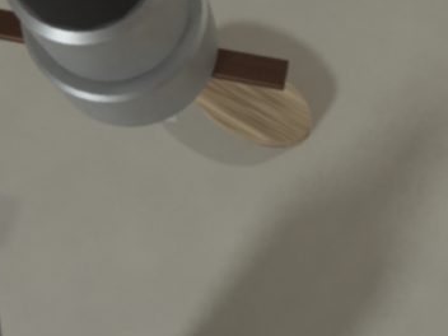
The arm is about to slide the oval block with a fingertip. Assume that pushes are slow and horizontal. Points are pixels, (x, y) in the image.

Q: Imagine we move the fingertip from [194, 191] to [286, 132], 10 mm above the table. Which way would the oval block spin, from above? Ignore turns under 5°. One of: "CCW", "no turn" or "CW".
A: CCW

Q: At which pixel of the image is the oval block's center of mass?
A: [247, 99]

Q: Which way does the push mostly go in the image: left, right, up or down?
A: right
